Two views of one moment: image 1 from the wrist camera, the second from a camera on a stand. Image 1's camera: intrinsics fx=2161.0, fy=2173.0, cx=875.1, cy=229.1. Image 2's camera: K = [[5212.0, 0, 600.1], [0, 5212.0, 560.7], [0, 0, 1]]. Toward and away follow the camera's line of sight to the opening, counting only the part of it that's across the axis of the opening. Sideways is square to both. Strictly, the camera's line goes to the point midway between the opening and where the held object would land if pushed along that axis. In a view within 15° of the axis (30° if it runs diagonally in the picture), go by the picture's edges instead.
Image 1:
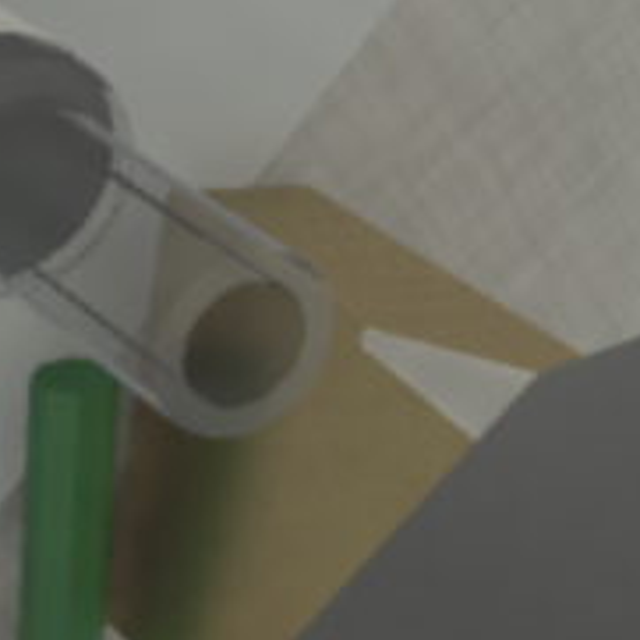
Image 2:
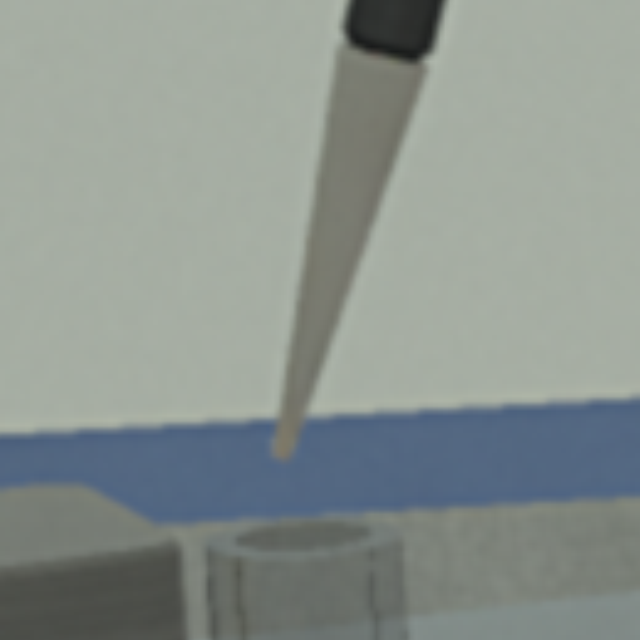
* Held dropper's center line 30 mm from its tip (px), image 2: (383, 55)
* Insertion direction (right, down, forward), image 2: [0.05, 0.98, 0.22]
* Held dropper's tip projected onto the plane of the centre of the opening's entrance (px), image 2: (286, 554)

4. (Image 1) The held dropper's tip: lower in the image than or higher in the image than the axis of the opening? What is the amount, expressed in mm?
Higher, 5.3 mm

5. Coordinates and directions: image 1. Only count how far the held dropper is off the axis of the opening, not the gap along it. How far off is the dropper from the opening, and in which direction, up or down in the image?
5.3 mm up

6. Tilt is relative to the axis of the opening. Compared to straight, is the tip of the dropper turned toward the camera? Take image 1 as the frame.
No

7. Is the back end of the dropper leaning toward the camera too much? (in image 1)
Yes
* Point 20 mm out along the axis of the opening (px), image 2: (286, 268)

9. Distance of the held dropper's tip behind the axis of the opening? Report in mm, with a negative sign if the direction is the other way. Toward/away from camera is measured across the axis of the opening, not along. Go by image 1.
2.6

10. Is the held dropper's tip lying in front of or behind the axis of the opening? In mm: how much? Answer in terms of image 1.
Behind, 2.6 mm
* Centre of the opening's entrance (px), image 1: (245, 344)
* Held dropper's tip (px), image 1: (368, 338)
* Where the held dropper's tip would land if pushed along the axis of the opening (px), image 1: (312, 301)
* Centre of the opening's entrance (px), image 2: (303, 536)
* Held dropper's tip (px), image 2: (281, 457)
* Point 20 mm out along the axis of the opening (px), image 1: (408, 461)
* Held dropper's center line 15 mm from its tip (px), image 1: (458, 385)
